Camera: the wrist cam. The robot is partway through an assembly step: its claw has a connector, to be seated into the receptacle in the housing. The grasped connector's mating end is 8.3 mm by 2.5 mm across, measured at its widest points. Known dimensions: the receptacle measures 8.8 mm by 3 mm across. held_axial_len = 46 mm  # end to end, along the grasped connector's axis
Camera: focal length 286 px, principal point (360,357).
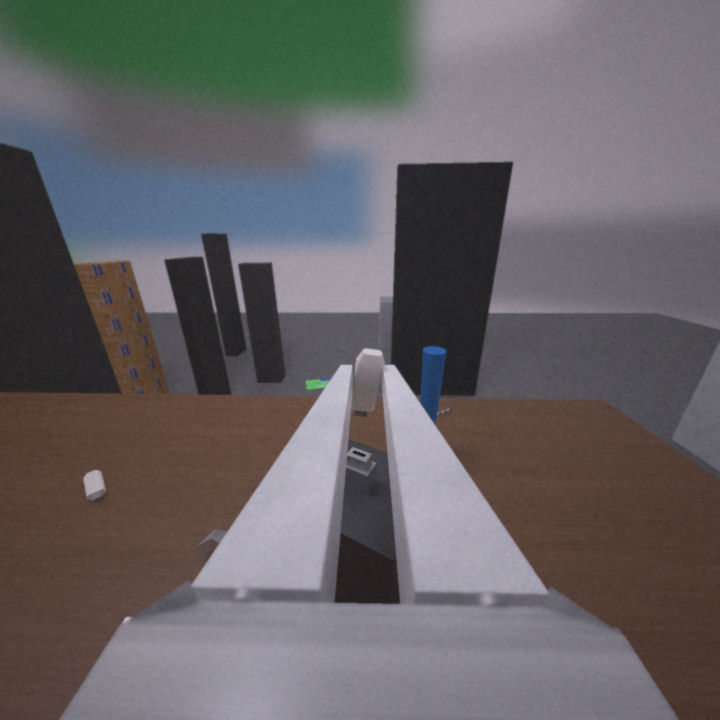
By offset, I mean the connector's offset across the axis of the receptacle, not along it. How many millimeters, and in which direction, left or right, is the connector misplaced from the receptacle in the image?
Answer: 0.9 mm, right
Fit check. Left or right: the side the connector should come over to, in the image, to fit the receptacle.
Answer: Left
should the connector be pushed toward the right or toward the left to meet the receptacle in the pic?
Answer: toward the left
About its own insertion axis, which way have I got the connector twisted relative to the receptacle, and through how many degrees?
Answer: Counterclockwise, through 27 degrees.
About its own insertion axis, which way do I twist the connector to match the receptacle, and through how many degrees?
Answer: Clockwise, through 27 degrees.
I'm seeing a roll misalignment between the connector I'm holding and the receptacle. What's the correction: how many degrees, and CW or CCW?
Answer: 27° CW
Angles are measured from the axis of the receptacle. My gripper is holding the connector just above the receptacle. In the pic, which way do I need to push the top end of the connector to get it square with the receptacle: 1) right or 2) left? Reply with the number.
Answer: 2
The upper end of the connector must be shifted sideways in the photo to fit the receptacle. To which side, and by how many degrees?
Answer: Left, 8°
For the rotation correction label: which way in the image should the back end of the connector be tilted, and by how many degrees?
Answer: Left, 8°
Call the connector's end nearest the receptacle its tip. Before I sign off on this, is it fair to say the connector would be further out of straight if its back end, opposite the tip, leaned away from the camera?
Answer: No
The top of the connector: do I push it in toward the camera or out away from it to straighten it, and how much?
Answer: Out away from the camera, 15 degrees
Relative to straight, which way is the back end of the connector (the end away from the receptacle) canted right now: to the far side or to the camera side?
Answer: Camera side
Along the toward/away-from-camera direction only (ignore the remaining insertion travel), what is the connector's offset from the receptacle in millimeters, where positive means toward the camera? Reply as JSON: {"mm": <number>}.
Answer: {"mm": -4.2}
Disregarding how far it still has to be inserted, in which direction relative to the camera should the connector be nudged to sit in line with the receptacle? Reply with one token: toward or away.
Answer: toward
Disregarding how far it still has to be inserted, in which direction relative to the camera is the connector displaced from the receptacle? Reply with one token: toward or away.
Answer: away
